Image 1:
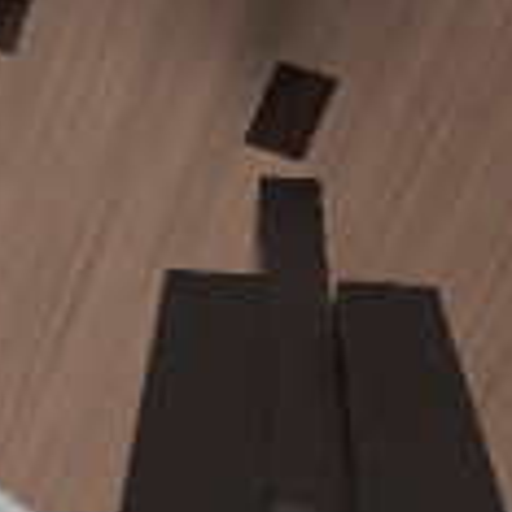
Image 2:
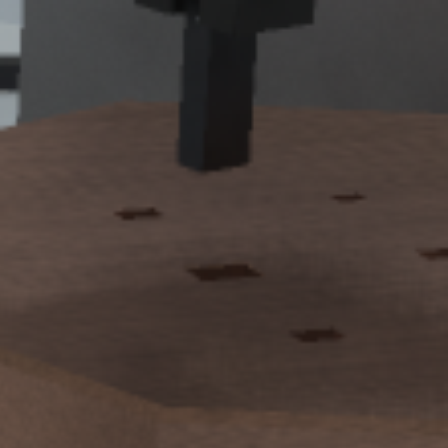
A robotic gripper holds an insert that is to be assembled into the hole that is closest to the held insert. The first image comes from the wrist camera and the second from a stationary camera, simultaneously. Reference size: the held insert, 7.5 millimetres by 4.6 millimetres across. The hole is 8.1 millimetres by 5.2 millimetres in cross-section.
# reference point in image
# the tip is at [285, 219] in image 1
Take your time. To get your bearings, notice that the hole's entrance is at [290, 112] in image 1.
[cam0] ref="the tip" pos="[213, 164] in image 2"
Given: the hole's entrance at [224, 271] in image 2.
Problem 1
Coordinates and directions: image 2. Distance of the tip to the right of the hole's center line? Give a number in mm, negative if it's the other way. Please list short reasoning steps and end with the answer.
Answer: Tip at [213, 164], hole at [224, 271]
Gap along the axis ≈ 13.7 mm
Pushed straight in, it lands at [206, 273]
Its miss has a component of 17.3 px left
Scale that way ≈ 8.37 px/mm
Offset = 17.3 / 8.37 = 2.1 mm
Answer: -2.1
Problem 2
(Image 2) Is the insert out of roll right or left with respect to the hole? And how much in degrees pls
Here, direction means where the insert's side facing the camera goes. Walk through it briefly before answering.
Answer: Across its tip, its midline runs from [189, 168] to [236, 160]
Matched to the hole, that would run from [184, 166] to [241, 162]
So it's rolled about 16° right
Answer: 16 degrees right
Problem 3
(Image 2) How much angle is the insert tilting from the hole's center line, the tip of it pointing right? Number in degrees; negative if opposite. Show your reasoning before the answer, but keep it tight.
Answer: Tip at [213, 164]
10 mm back along its center line: [217, 83]
If it were straight, that would be at [217, 83]
The difference has a component of 0.0 px left
At about 8.48 px/mm, that's 0.0 / 8.48 = 0.0 mm
Its rear end leans asin(0.0 / 10) = 0° that way
Answer: 0
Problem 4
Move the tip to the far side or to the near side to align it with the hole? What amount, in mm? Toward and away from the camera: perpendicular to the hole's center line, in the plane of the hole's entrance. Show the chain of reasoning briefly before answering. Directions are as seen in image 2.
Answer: Image 2: tip at [213, 164], hole at [224, 271]
Image 1: tip at [285, 219], hole at [290, 112]
Let g be the gap along the axis, d the offset away from image 2's camera, and s the offset to the right in image 2
s ≈ -2.1 mm
In image 2 it looks 12.7 mm out along the axis: 0.95 g + 0.3 d = 12.7
In image 1 it looks 8.2 mm out along the axis: 0.46 g - 0.69 d - 0.56 s = 8.2
Solving: g = 13.7 mm, d = -1.0 mm
Answer: 1.0 mm to the far side
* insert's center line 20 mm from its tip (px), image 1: [293, 369]
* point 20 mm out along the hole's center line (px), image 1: [298, 237]
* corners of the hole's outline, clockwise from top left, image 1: [278, 60], [339, 80], [302, 162], [243, 143]
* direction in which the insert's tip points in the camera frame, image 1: [0.07, -0.51, 0.86]
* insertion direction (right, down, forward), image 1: [0.07, -0.51, 0.86]
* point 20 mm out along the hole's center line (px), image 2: [233, 112]
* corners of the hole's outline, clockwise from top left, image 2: [184, 267], [245, 263], [264, 275], [202, 280]
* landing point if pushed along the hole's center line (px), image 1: [281, 136]
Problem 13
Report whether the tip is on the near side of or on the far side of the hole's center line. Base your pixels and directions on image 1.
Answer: far side
